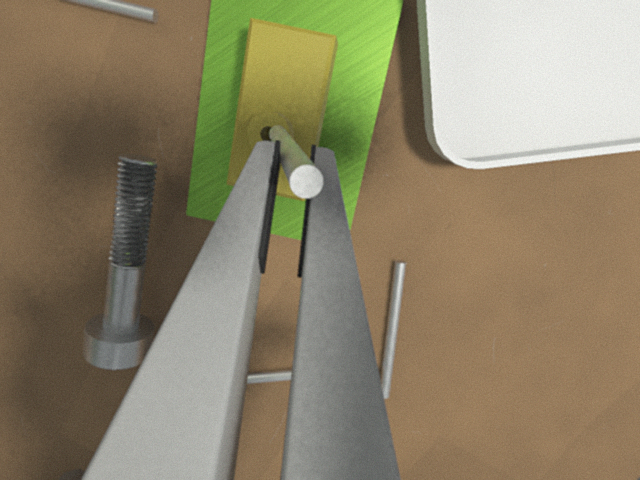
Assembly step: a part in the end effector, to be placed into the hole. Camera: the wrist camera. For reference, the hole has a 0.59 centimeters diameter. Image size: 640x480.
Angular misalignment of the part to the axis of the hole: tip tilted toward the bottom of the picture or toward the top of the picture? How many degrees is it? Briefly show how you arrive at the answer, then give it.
Tip at [277, 134]
50 mm back along its center line: [293, 159]
If it were straight, that would be at [233, 139]
The difference has a component of 20.4 px toward the bottom of the picture
At about 4.98 px/mm, that's 20.4 / 4.98 = 4.1 mm
Its tail end leans asin(4.1 / 50) = 5° that way, so its tip points toward the top of the picture
Answer: up, 5°
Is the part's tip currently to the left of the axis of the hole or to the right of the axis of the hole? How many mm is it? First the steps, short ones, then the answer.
Tip at [277, 134], hole at [268, 134]
Gap along the axis ≈ 22.7 mm
Pushed straight in, it lands at [289, 132]
Its miss has a component of 21.1 px to the right
Scale that way ≈ 2.69 px/mm
Offset = 21.1 / 2.69 = 7.8 mm
Answer: right, 7.8 mm
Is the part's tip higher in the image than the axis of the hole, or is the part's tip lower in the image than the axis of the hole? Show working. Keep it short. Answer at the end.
Tip at [277, 134], hole at [268, 134]
Gap along the axis ≈ 22.7 mm
Pushed straight in, it lands at [289, 132]
Its miss has a component of 1.9 px toward the top of the picture
Scale that way ≈ 2.8 px/mm
Offset = 1.9 / 2.8 = 0.7 mm
Answer: higher
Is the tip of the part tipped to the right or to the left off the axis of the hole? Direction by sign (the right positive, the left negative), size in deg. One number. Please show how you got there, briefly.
Tip at [277, 134]
50 mm back along its center line: [293, 159]
If it were straight, that would be at [233, 139]
The difference has a component of 57.6 px to the right
At about 4.81 px/mm, that's 57.6 / 4.81 = 12.0 mm
Its tail end leans asin(12.0 / 50) = 14° that way, so its tip points to the left
Answer: -14
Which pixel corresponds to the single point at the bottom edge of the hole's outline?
[268, 142]
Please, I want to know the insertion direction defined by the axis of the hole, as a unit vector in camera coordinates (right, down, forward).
[0.09, -0.26, 0.96]
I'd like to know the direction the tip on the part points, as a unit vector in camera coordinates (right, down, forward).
[-0.16, -0.34, 0.93]
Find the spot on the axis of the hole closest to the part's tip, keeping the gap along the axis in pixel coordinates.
[253, 136]
